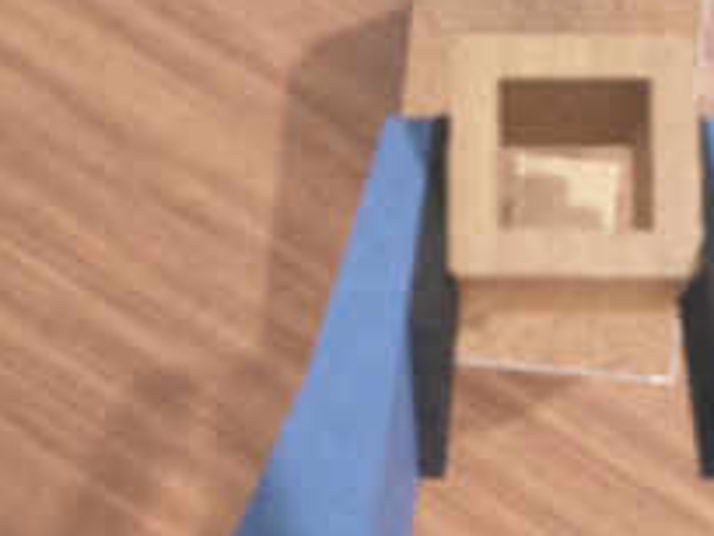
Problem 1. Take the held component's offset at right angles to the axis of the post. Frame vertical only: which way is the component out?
Toward the bottom
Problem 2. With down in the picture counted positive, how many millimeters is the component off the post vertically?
1.3 mm
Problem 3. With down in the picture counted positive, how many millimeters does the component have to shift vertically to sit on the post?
-1.3 mm
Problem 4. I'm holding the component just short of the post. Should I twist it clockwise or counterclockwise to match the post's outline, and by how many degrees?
Clockwise, 5 degrees.
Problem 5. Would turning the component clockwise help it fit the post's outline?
Yes.
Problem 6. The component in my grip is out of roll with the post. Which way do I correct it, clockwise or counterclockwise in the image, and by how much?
Clockwise, by 5°.
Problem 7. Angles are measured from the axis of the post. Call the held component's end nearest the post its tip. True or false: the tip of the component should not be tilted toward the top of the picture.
False
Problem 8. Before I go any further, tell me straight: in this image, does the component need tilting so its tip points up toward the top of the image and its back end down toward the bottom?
Yes
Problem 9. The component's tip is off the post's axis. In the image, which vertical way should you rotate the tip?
Up
